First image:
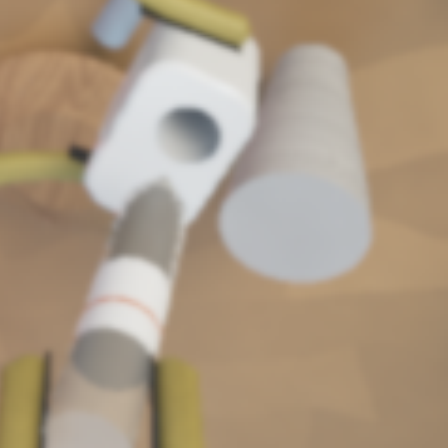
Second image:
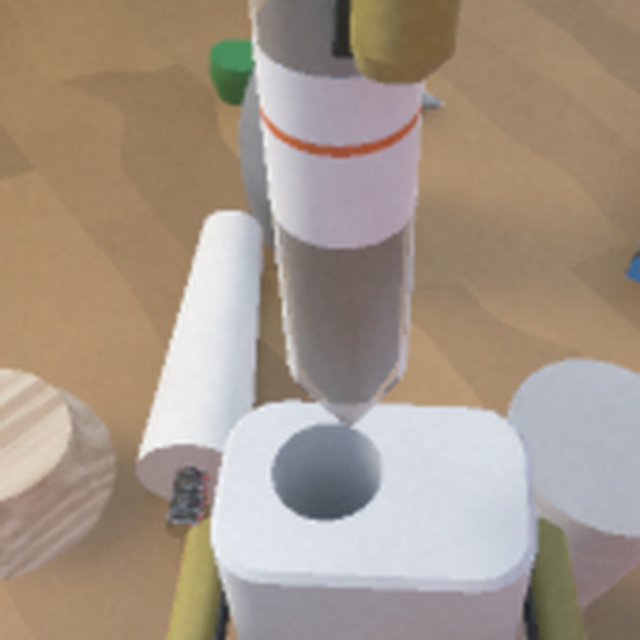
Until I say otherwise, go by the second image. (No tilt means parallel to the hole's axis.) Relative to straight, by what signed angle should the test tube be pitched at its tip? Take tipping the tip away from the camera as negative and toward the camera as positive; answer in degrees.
+2°
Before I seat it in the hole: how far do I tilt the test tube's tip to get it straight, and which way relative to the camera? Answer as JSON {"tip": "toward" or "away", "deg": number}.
{"tip": "toward", "deg": 2}
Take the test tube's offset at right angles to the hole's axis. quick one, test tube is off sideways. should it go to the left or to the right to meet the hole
to the left
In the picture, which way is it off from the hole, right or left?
right
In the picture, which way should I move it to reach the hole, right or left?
left
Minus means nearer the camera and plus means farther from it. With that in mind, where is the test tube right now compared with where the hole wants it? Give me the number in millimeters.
-2.5 mm
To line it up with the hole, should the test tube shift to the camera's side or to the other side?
the other side
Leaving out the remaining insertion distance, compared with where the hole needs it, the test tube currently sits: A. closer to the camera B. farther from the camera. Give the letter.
A
